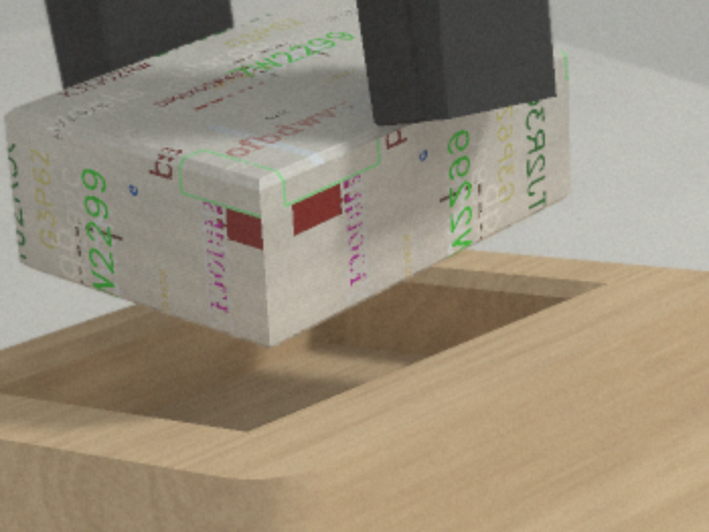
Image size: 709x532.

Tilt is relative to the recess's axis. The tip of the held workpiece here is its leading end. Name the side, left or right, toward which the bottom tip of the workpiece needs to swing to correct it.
right
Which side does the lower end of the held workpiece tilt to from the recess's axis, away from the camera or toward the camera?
Away
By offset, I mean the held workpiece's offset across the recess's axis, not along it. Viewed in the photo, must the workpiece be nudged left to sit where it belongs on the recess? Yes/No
Yes
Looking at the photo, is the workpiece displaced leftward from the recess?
No
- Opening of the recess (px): x=287, y=332
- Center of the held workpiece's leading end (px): x=304, y=233
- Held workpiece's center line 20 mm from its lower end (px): x=295, y=86
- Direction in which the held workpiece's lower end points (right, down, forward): [0.00, 0.92, 0.40]
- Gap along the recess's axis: 12.7 mm
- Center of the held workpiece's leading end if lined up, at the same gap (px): x=275, y=236
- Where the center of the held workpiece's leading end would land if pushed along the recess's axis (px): x=315, y=328
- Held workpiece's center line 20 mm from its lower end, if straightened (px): x=286, y=79
